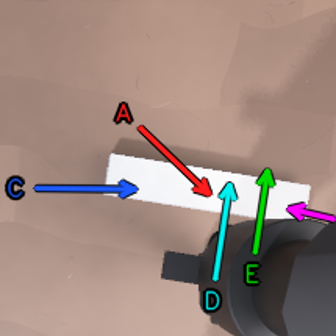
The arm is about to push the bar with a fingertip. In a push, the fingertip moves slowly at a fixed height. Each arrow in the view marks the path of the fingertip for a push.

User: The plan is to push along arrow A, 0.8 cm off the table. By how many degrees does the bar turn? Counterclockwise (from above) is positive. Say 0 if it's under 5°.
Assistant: 8
